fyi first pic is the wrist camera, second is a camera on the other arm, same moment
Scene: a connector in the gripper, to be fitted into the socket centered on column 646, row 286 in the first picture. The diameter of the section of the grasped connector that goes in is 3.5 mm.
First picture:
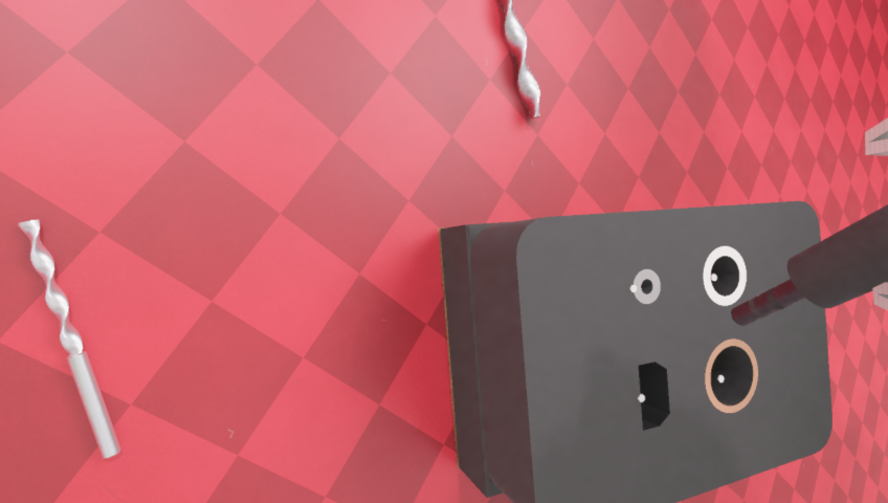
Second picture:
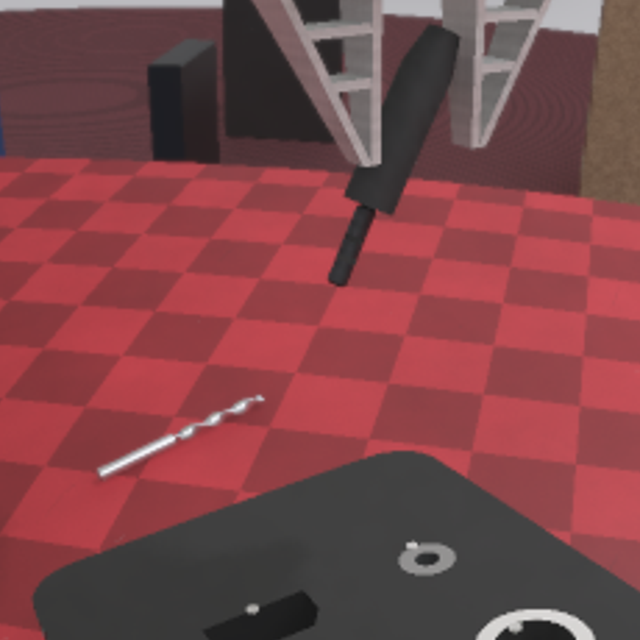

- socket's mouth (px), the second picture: (427, 559)
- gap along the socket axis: 0.0431 m
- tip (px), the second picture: (335, 284)

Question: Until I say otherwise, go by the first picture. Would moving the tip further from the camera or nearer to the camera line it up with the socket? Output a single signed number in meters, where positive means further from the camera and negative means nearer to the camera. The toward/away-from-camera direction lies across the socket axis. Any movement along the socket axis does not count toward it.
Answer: 0.0211

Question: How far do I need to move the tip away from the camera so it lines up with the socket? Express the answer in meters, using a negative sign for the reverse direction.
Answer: 0.0211
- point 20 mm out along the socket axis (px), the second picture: (417, 452)

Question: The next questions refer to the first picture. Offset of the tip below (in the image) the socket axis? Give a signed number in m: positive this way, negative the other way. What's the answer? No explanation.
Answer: 0.0048

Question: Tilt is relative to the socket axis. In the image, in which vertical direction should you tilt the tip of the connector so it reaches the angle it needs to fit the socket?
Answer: Up
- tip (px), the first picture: (737, 318)
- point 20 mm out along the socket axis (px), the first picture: (710, 291)
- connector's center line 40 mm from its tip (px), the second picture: (430, 62)
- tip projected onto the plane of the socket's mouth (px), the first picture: (582, 298)
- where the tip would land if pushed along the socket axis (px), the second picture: (362, 510)
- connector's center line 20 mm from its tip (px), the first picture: (852, 262)

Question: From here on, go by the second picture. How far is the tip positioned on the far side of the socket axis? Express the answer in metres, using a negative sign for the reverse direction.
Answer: 0.0190

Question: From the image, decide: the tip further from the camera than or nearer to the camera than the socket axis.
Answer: further
